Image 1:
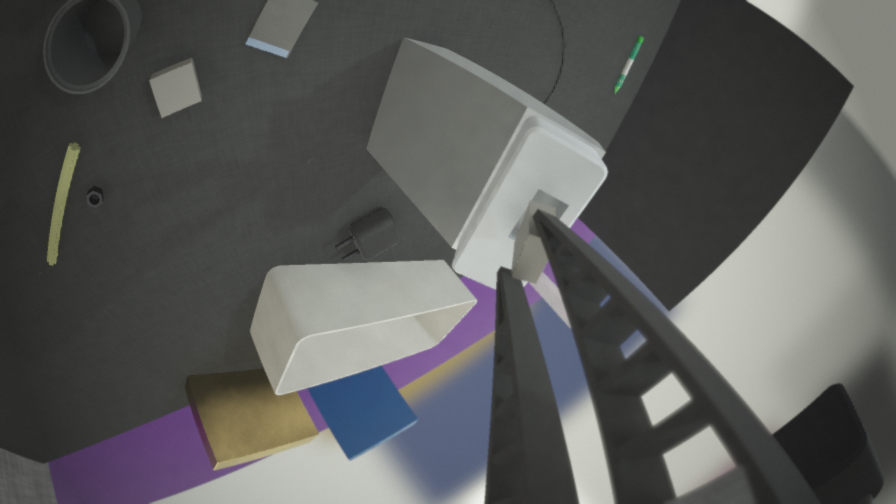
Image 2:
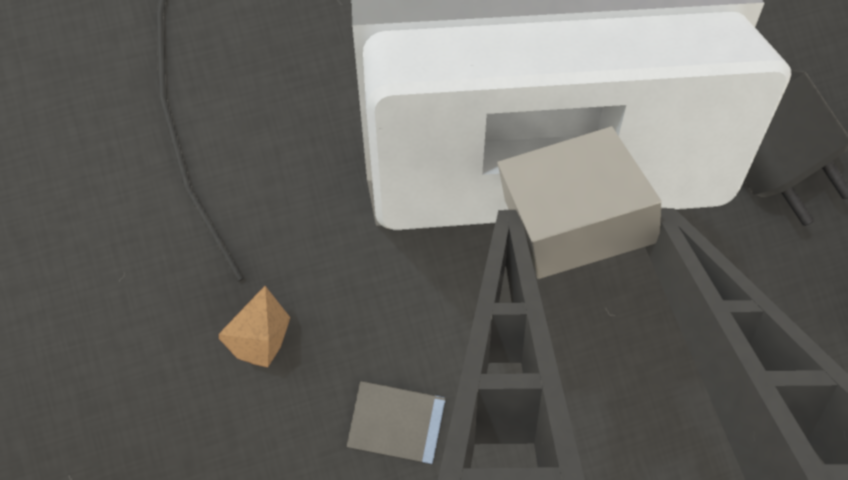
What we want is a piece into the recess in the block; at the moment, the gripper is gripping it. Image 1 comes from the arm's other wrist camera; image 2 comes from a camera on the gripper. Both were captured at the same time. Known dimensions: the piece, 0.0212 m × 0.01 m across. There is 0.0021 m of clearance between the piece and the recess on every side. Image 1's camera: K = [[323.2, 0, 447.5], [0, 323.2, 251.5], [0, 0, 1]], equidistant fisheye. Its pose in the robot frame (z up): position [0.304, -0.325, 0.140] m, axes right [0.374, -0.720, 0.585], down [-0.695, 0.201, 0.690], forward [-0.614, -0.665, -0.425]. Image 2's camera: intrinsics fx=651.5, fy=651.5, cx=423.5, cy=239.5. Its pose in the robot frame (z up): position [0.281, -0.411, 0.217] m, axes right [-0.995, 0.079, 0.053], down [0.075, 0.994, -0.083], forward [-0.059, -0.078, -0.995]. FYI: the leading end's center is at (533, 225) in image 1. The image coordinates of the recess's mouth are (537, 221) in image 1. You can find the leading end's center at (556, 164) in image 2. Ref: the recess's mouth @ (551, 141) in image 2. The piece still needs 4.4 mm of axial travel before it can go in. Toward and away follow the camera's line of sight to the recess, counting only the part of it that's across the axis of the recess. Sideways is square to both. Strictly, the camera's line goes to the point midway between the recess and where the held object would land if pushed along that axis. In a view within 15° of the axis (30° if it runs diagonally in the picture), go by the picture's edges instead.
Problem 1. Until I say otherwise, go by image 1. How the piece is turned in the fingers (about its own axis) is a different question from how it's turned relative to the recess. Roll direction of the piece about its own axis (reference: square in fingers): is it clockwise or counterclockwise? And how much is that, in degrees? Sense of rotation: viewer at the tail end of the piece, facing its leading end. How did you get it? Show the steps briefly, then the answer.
Across its leading end, its midline runs from (521, 222) to (545, 228)
Square in the fingers, that would run from (522, 219) to (544, 230)
So it's rolled about 13° counterclockwise
Answer: 13° counterclockwise
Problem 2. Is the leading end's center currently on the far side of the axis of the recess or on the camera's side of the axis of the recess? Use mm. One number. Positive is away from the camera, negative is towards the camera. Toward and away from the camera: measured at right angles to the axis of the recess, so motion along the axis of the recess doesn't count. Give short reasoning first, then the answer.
Image 1: leading end at (533, 225), recess at (537, 221)
Image 2: leading end at (556, 164), recess at (551, 141)
Let g be the gap along the axis, d the offset away from image 1's camera, and s the offset to the right in image 1
s ≈ -1.6 mm
In image 1 it looks 1.4 mm out along the axis: 0.51 g + 0.86 d + 0.01 s = 1.4
In image 2 it looks 4.2 mm out along the axis: 0.65 g - 0.15 d - 0.74 s = 4.2
Solving: g = 4.4 mm, d = -1.0 mm
Answer: -1.0
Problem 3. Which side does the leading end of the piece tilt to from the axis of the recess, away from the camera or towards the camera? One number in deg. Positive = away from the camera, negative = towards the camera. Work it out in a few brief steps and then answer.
If it were straight, the piece would be seen about 32° from end-on
It's seen about 37° from end-on
Its tail end leans 37 - 32 = 5° away from the camera, so its leading end points towards the camera
Answer: -5
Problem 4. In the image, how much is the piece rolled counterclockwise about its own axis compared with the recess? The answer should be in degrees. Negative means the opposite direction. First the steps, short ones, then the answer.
Across its leading end, its midline runs from (521, 222) to (545, 228)
Matched to the recess, that would run from (522, 219) to (544, 230)
So it's rolled about 13° counterclockwise
Answer: 13
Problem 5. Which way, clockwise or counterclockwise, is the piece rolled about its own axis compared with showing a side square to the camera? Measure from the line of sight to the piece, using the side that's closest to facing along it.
clockwise
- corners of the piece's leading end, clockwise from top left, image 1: (529, 200), (555, 207), (537, 248), (514, 241)
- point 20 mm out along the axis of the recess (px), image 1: (539, 250)
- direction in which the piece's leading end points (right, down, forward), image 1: [0.22, -0.66, 0.72]
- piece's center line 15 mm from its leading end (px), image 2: (585, 219)
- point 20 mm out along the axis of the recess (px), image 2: (579, 215)
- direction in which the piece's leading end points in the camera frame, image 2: [-0.19, -0.70, 0.68]
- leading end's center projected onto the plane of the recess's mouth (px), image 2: (550, 149)
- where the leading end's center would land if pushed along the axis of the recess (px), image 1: (533, 219)
